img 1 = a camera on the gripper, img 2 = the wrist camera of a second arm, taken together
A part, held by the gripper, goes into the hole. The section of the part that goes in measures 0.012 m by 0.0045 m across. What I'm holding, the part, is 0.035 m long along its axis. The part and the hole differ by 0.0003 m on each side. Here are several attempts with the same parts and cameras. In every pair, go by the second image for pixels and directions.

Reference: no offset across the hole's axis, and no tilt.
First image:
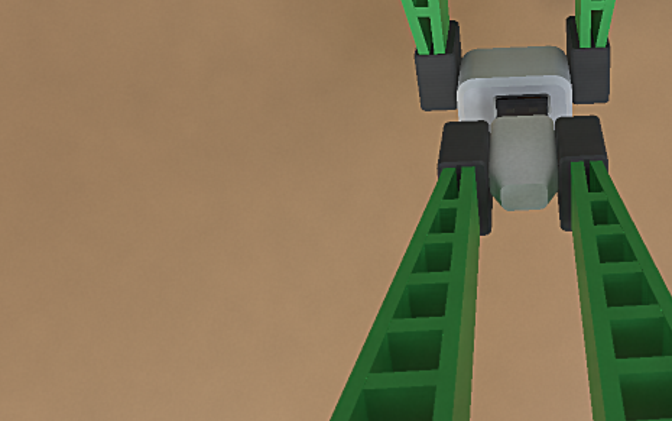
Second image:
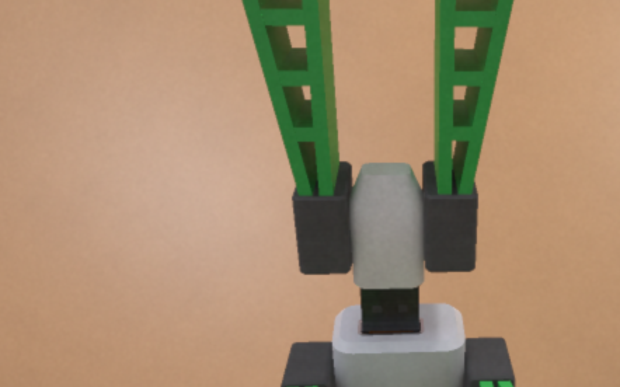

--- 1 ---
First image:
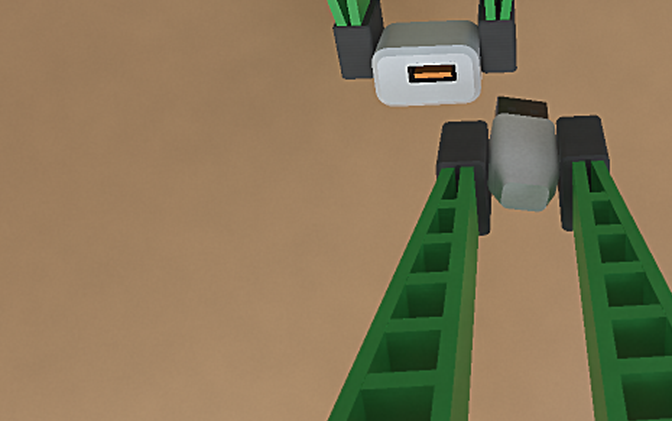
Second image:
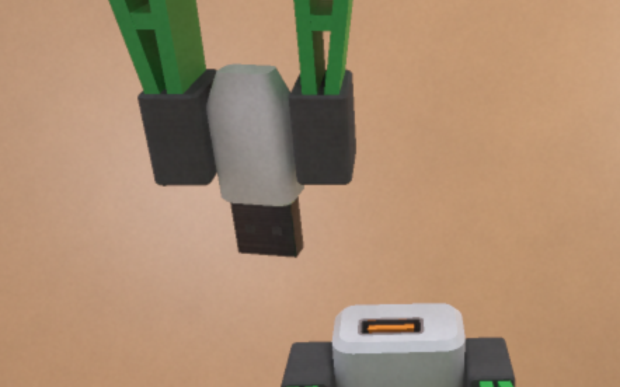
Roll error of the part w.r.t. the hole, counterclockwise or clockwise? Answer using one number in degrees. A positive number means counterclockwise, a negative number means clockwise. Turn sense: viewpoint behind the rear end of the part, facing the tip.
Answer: -12
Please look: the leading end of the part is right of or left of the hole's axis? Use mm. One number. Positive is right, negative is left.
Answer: -22.8
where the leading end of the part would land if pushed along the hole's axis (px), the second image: (281, 327)
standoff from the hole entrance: 18.3 mm

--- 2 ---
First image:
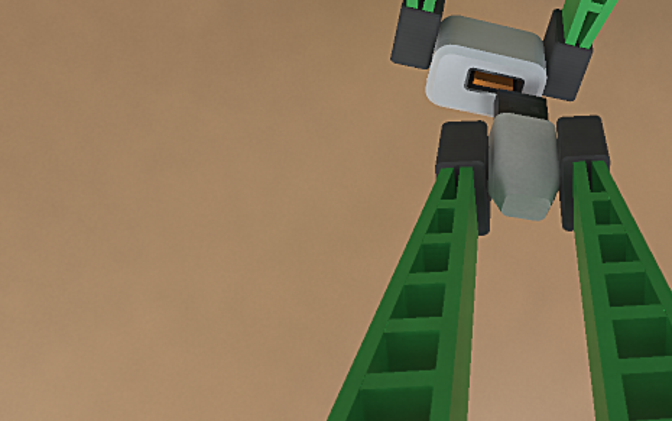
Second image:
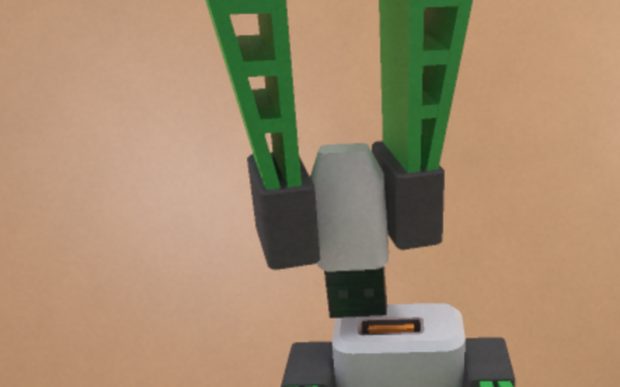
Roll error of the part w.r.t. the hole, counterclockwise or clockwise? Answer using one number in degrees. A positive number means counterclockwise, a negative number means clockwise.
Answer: 0
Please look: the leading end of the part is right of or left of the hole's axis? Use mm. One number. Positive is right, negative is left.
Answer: -6.6
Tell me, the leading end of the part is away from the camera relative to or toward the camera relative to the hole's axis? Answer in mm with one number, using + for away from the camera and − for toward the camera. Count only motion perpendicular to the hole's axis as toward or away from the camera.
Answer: +1.3
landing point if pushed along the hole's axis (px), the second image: (359, 324)
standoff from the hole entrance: 3.0 mm

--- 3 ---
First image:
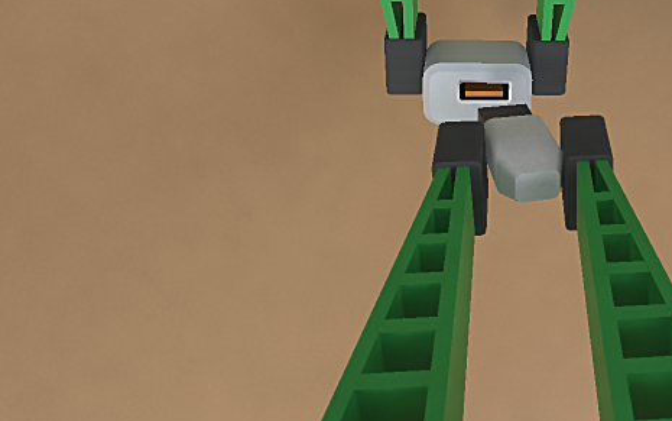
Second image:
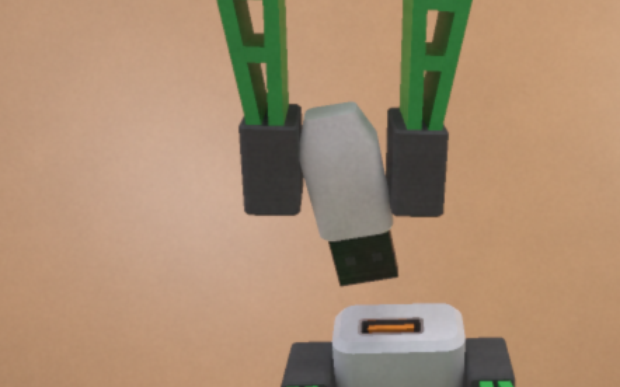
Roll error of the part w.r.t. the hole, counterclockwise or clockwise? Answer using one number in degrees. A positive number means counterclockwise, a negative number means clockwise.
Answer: +1
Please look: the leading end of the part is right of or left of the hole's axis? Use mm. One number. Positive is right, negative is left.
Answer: -4.0
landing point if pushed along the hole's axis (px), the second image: (371, 326)
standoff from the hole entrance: 12.1 mm
